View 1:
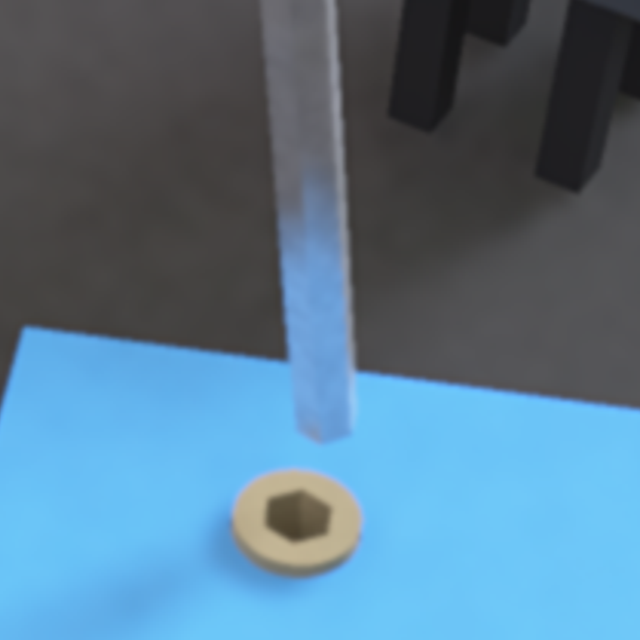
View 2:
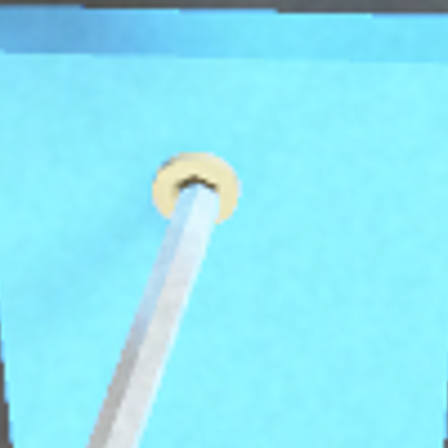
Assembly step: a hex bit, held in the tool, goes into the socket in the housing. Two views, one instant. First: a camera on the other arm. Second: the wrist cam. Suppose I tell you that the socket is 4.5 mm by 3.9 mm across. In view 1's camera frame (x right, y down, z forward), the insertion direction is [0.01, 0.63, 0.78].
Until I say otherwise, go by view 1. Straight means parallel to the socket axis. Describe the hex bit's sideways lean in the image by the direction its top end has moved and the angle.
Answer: Left, 8.0°

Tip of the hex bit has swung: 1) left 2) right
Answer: 2

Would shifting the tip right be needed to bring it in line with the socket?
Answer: No

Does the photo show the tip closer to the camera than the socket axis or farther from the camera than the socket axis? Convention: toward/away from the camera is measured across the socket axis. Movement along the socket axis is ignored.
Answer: Farther

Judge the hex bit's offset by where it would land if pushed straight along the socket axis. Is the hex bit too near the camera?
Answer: No

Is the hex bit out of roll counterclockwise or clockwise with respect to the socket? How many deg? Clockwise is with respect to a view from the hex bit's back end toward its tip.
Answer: Clockwise, 2.6 degrees

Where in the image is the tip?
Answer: (326, 425)

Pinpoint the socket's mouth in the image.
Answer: (297, 516)

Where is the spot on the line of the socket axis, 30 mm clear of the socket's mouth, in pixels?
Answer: (346, 121)

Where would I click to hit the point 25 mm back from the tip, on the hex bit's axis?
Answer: (303, 84)

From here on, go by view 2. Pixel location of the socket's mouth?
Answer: (195, 194)

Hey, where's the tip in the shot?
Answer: (200, 200)

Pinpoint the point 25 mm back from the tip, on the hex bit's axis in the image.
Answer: (129, 399)

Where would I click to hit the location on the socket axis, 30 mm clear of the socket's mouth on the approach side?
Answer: (163, 434)

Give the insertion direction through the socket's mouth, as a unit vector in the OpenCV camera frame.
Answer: [0.11, -0.62, 0.78]

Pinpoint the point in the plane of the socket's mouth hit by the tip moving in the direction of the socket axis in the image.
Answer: (204, 166)

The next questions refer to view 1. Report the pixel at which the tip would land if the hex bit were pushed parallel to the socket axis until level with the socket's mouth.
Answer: (319, 479)

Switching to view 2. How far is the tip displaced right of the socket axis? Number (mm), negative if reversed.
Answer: 1
